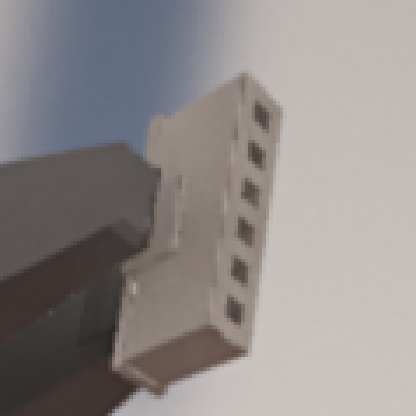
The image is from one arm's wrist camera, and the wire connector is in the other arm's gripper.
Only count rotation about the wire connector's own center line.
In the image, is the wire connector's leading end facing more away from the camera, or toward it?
Toward
